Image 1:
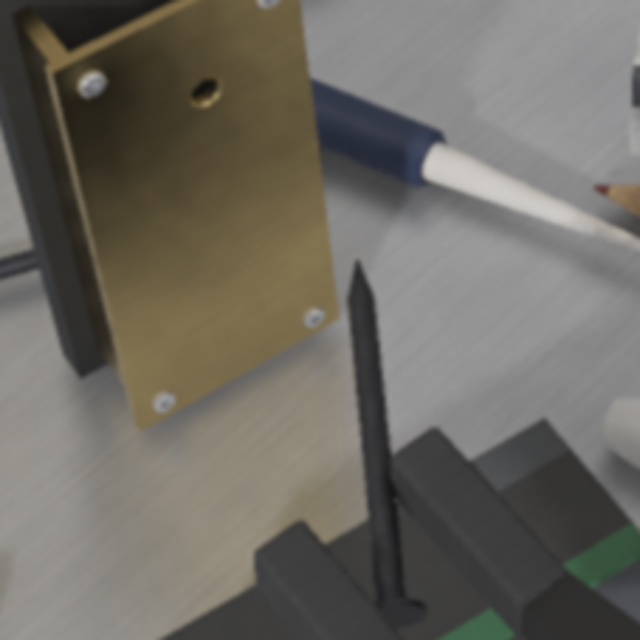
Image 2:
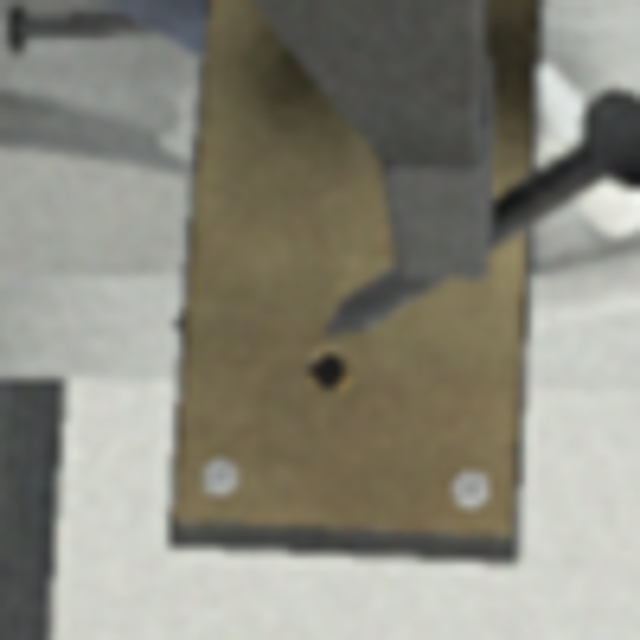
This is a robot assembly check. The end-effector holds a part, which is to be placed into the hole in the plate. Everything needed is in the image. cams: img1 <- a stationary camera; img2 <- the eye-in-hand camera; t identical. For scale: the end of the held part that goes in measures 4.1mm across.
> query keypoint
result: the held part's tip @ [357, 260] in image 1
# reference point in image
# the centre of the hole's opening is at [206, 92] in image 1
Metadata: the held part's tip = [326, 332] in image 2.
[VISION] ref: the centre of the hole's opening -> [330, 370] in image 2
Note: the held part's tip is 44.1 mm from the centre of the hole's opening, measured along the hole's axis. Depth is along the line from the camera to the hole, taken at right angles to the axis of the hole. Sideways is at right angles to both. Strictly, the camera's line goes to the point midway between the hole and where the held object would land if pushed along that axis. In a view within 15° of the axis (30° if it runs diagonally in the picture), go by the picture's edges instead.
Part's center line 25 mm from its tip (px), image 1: [373, 420]
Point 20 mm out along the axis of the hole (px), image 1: [272, 169]
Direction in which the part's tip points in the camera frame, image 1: [-0.10, -0.84, 0.54]
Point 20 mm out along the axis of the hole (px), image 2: [328, 345]
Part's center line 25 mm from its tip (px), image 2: [453, 250]
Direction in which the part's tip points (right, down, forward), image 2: [-0.57, 0.24, 0.78]
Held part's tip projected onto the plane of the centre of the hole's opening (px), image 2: [331, 390]
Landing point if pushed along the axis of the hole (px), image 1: [202, 82]
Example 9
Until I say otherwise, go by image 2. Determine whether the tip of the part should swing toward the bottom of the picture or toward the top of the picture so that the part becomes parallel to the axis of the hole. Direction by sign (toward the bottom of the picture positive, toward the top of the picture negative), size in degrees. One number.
-10
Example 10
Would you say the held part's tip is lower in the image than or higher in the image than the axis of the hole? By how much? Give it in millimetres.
Lower, 2.5 mm
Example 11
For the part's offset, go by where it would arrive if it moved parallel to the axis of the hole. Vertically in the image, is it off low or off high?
Low
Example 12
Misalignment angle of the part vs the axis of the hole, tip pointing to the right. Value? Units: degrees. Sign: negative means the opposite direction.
-29
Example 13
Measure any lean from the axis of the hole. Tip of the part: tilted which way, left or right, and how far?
29° to the left
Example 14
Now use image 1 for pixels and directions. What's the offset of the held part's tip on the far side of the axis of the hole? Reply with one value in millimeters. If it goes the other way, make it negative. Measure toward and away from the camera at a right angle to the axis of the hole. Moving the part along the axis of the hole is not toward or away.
-2.4
